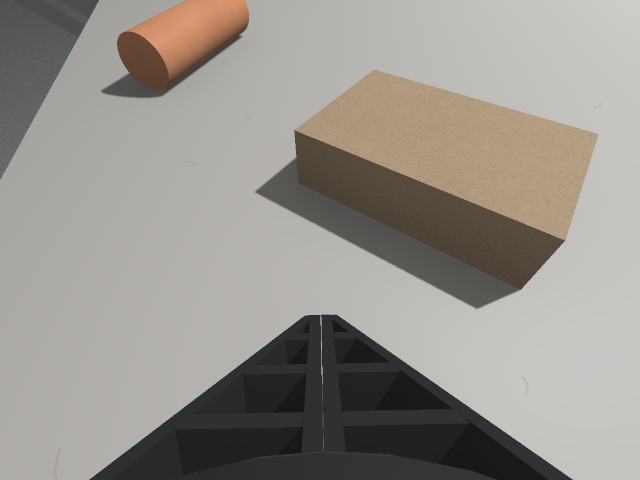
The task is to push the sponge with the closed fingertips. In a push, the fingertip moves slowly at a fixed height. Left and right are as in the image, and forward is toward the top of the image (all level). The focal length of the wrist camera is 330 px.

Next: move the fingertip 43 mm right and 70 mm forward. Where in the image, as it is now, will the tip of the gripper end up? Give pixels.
[420, 182]

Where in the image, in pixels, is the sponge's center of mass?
[434, 160]

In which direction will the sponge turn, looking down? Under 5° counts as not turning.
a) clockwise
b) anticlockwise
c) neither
c

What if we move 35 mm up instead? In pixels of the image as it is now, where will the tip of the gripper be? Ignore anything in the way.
[320, 276]

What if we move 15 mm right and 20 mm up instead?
[381, 307]

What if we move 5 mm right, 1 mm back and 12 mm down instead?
[335, 358]

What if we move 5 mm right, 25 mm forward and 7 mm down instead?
[335, 281]

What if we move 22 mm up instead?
[320, 304]
